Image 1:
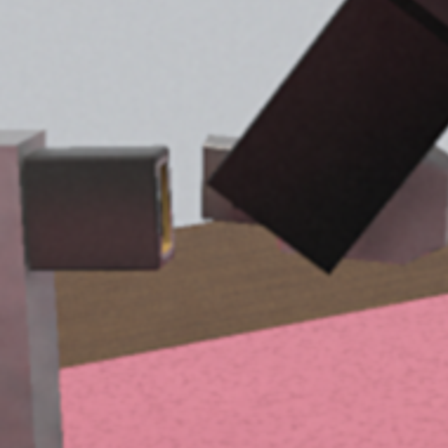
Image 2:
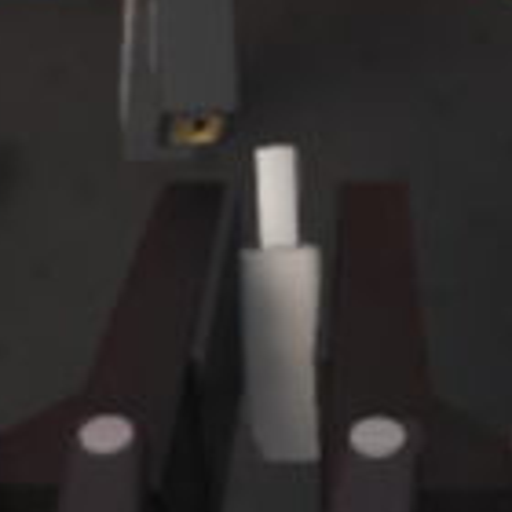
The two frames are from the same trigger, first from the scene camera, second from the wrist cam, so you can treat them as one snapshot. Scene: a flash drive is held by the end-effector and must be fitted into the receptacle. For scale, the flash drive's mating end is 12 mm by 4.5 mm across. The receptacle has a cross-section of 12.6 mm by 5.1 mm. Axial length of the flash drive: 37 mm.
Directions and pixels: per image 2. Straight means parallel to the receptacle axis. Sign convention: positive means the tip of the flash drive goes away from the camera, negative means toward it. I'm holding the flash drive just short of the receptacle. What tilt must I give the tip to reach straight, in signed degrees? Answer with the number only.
7

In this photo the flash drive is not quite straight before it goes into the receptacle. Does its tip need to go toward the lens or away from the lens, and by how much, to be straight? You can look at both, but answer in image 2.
Away from the lens, 7°

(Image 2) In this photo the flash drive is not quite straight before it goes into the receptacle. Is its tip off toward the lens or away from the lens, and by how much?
Toward the lens, 7°

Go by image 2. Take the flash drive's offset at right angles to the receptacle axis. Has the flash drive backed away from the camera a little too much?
No

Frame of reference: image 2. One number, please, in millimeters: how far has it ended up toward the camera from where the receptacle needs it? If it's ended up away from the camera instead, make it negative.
+1.6 mm

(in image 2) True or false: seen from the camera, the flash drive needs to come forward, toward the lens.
False

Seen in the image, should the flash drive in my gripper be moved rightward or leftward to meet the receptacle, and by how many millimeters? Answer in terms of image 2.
Leftward, 10.0 mm
